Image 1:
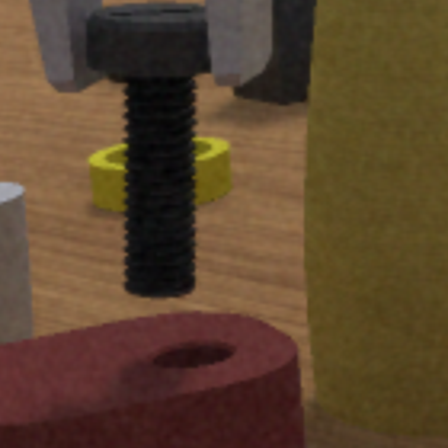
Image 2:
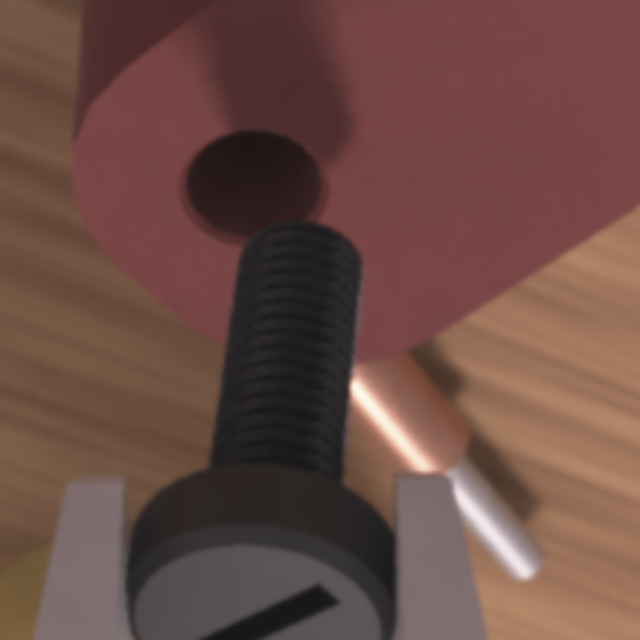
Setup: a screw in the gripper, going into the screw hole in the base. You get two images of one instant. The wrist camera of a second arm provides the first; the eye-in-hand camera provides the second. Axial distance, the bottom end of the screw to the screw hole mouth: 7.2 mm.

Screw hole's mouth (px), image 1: [191, 354]
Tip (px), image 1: [159, 289]
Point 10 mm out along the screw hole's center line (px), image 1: [182, 263]
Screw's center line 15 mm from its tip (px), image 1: [159, 149]
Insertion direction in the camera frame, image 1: [0.11, 0.93, 0.35]
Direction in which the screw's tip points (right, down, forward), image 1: [0.01, 0.93, 0.36]
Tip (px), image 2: [301, 264]
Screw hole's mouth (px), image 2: [254, 189]
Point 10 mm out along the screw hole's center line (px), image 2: [254, 294]
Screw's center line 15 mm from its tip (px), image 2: [280, 439]
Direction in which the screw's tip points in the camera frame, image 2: [0.08, -0.78, 0.62]
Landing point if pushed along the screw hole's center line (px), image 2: [300, 189]
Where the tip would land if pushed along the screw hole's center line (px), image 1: [166, 353]
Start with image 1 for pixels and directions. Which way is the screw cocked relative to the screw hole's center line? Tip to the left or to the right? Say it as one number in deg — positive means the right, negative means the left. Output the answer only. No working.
-6
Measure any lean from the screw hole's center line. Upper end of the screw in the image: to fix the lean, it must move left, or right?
left
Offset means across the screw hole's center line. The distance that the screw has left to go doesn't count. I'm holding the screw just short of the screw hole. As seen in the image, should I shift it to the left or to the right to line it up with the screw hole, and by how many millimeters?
To the right, 2.7 mm
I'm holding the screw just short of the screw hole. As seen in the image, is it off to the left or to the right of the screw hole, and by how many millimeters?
To the left, 2.7 mm
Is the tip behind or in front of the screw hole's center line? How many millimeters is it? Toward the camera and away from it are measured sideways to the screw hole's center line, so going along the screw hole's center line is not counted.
Behind, 1.1 mm
